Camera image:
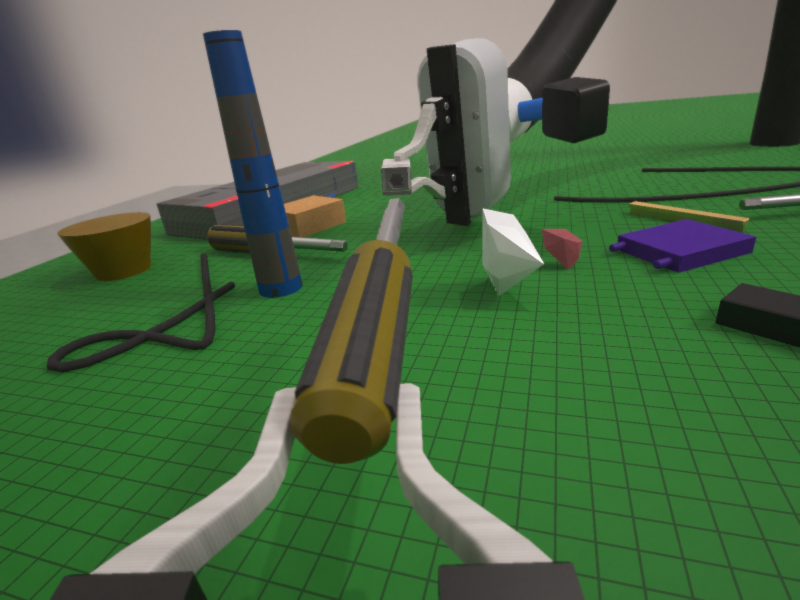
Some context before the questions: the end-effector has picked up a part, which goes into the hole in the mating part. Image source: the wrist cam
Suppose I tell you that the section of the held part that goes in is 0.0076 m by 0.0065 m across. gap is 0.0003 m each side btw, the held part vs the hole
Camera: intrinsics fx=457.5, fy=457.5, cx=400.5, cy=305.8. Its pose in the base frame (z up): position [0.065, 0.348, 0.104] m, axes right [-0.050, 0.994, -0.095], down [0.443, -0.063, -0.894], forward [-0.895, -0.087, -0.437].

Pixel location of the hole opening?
(396, 181)
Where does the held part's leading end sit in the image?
(395, 206)
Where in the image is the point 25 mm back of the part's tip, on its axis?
(389, 230)
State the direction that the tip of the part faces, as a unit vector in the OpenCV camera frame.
[0.08, -0.53, 0.85]
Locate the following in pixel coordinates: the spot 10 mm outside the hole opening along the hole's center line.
(396, 184)
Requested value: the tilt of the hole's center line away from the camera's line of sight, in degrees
9.5
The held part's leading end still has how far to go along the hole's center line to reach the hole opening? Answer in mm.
Hard to tell when looking along the axis: probably 56 to 83 mm. A look from the side would help.
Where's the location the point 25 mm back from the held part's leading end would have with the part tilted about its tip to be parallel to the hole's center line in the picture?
(395, 221)
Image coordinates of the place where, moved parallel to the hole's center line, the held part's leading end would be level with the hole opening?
(396, 178)
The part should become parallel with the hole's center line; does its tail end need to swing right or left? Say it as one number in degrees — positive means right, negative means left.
4.7
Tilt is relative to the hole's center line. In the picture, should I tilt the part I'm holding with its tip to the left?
Yes
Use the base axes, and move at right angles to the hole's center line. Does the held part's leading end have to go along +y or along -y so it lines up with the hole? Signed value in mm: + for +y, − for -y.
-0.3
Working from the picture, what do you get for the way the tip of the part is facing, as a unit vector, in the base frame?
[-0.99, 0.04, 0.09]
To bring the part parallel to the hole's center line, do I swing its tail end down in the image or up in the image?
Up
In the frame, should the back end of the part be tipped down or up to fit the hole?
up
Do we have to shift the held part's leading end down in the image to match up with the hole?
Yes
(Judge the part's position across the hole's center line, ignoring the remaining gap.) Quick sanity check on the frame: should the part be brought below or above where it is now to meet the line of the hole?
Below
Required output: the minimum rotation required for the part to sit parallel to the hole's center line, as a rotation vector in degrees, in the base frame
[0, -7, 5]
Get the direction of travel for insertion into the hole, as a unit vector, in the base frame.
[-1.00, -0.06, -0.02]
